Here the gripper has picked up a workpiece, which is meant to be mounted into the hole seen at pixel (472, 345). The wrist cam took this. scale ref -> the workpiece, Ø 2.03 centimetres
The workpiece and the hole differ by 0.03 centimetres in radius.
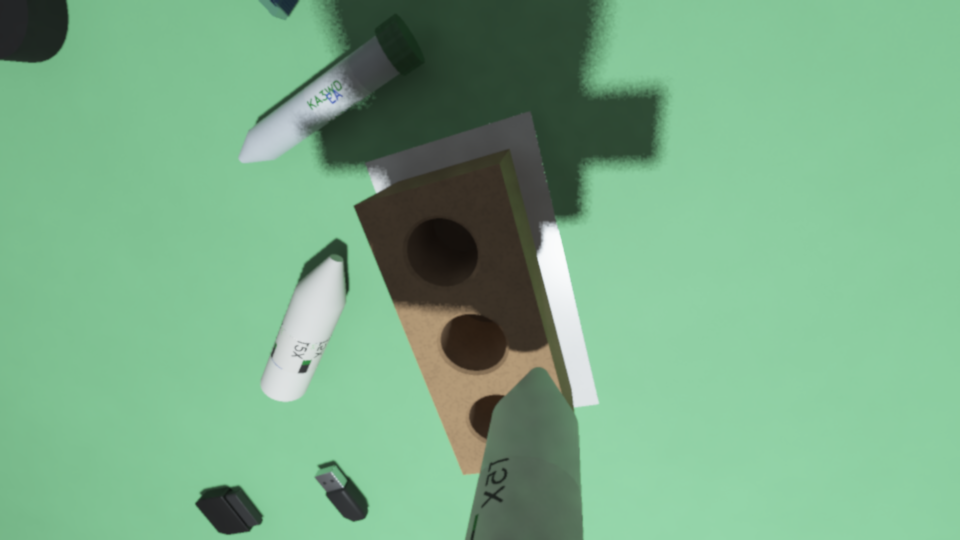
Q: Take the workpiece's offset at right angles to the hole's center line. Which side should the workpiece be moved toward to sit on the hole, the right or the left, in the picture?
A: left
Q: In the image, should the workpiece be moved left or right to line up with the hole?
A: Left
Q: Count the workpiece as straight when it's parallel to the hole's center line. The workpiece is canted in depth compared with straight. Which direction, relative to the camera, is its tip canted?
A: Toward the camera
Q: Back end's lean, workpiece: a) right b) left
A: b
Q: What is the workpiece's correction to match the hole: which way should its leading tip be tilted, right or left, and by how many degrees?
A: Left, 2.9 degrees
